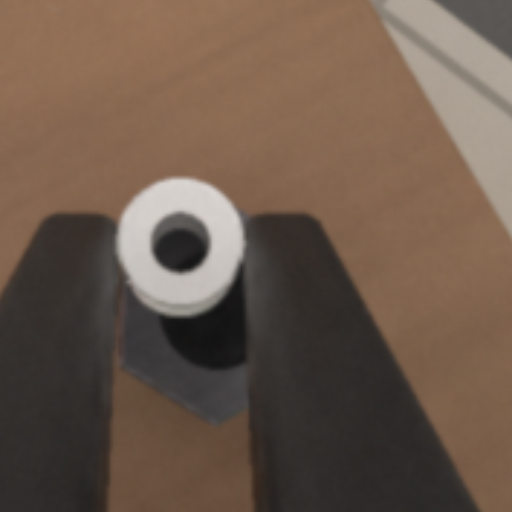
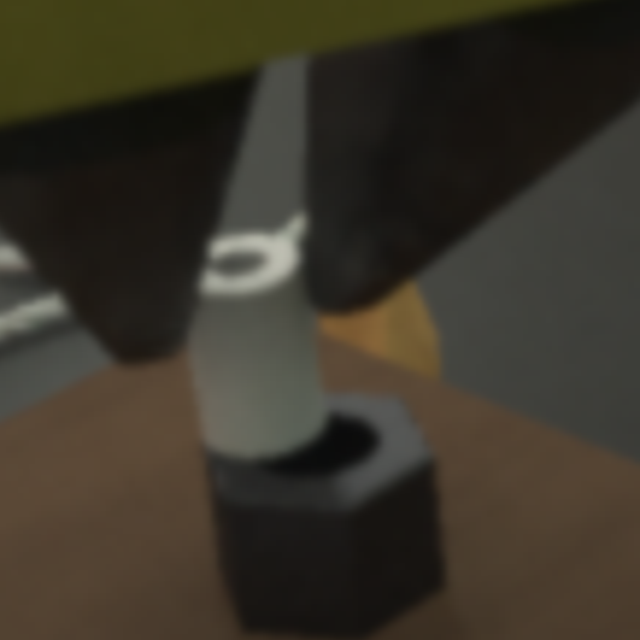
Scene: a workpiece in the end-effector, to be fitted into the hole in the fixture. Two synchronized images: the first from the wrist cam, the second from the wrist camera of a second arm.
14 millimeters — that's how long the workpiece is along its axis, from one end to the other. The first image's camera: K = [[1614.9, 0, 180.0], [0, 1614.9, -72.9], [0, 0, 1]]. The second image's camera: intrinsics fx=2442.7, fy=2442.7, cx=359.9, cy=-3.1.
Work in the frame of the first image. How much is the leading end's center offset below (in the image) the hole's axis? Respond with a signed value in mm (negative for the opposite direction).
-4.3
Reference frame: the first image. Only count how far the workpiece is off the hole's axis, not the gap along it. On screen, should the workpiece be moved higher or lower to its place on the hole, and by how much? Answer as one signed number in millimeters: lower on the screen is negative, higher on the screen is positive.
-4.3 mm
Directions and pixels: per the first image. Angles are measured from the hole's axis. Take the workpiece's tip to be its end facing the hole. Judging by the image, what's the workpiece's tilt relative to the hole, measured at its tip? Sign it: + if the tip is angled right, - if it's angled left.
2°
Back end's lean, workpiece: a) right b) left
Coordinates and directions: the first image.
b
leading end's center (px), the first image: [180, 256]
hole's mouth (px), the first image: [217, 309]
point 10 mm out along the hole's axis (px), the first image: [225, 303]
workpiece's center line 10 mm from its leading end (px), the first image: [180, 247]
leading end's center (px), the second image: [264, 423]
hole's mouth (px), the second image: [316, 444]
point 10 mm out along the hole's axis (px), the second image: [304, 330]
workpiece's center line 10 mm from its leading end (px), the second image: [246, 311]
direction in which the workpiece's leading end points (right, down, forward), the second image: [0.12, 0.93, 0.36]
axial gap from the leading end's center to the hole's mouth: 0.3 mm
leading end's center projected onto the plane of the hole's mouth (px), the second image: [264, 426]
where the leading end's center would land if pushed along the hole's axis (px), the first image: [180, 256]
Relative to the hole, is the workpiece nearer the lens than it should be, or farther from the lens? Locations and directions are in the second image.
Farther
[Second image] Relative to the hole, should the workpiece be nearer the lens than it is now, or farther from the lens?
Nearer
